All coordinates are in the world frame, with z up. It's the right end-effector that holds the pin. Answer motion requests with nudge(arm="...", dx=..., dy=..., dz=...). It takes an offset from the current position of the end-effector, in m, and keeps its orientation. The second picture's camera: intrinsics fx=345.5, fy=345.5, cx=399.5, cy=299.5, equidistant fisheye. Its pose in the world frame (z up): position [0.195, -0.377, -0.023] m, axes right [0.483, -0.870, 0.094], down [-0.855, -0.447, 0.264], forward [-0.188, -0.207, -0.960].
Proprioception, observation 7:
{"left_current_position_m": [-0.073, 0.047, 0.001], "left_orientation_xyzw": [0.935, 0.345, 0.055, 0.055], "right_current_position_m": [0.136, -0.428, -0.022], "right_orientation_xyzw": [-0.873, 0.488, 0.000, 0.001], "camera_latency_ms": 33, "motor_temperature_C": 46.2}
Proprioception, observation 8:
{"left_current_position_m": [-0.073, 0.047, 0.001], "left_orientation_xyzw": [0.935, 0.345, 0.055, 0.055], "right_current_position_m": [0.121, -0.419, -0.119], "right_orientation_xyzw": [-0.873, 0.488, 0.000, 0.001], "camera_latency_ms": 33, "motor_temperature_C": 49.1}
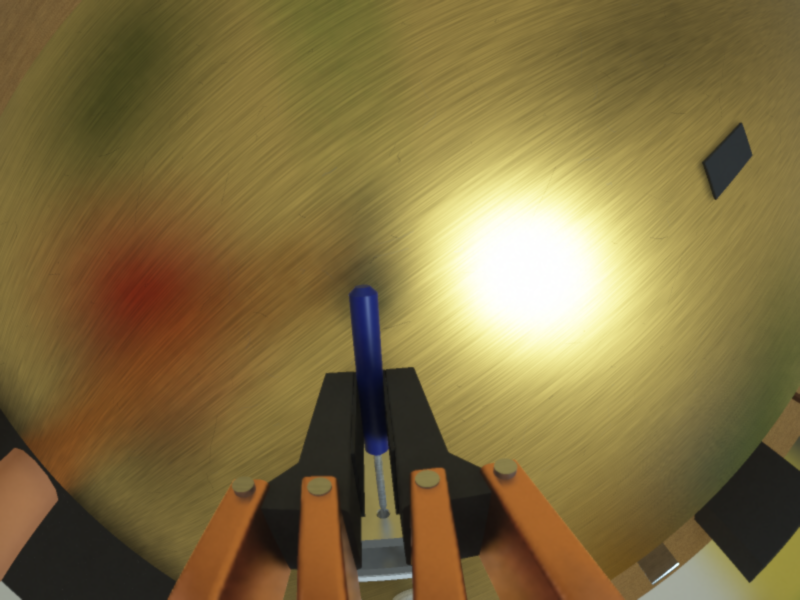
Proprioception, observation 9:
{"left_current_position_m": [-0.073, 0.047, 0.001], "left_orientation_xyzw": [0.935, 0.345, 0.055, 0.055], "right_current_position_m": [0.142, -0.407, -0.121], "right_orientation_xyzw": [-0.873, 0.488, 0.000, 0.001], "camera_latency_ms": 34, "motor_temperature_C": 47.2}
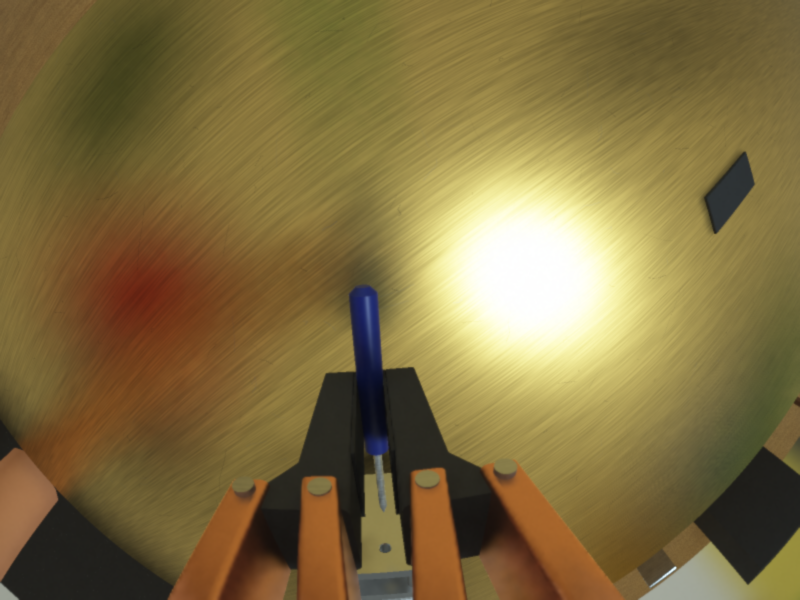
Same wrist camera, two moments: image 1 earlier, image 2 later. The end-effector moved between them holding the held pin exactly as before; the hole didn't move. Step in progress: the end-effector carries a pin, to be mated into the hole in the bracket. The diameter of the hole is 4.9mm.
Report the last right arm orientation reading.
[-0.873, 0.488, 0.000, 0.001]

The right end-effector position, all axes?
[0.142, -0.407, -0.121]

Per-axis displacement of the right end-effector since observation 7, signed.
[0.006, 0.021, -0.099]
